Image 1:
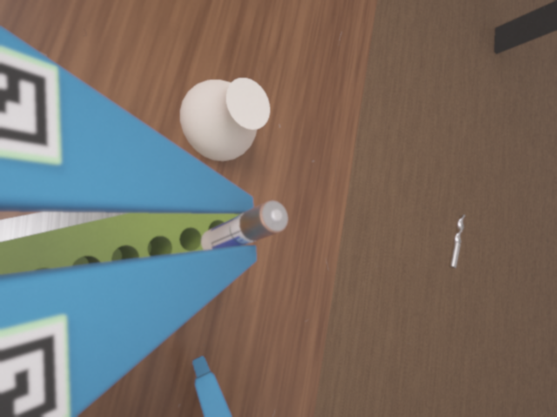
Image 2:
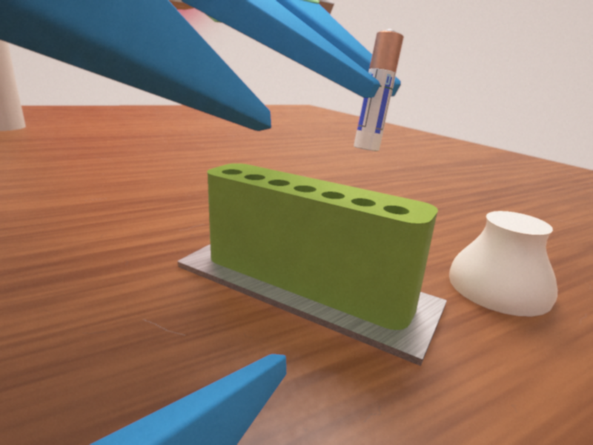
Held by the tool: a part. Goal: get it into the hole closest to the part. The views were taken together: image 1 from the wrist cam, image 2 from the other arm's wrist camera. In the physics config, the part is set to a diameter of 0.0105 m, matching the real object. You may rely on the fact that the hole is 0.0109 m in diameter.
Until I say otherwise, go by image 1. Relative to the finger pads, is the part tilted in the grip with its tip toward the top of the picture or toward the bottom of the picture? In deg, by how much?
10 degrees down
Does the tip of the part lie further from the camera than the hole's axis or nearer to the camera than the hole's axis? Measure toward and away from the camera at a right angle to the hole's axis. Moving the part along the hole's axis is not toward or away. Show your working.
Image 1: tip at [212, 242], hole at [190, 239]
Image 2: tip at [366, 149], hole at [363, 202]
Let g be the gap along the axis, d the offset away from image 1's camera, and s the offset downward in image 1
s ≈ 1.8 mm
In image 1 it looks 8.7 mm out along the axis: 0.4 g + 0.92 d - 0.01 s = 8.7
In image 2 it looks 21.7 mm out along the axis: 0.95 g - 0.18 d - 0.27 s = 21.7
Solving: g = 23.2 mm, d = -0.6 mm
Answer: nearer
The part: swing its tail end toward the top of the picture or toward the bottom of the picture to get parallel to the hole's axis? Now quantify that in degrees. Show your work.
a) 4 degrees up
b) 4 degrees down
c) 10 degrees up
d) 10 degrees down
Tip at [212, 242]
30 mm back along its center line: [251, 226]
If it were straight, that would be at [254, 241]
The difference has a component of 15.8 px toward the top of the picture
At about 2.96 px/mm, that's 15.8 / 2.96 = 5.3 mm
Its tail end leans asin(5.3 / 30) = 10° that way, so its tip points toward the bottom of the picture
Answer: d
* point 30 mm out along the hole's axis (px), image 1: [222, 237]
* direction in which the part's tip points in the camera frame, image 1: [-0.57, 0.26, 0.78]
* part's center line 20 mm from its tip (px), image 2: [376, 99]
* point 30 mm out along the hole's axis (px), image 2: [372, 132]
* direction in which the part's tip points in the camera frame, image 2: [-0.16, 0.95, 0.25]
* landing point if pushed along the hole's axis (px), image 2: [359, 202]
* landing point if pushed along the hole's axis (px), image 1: [189, 243]
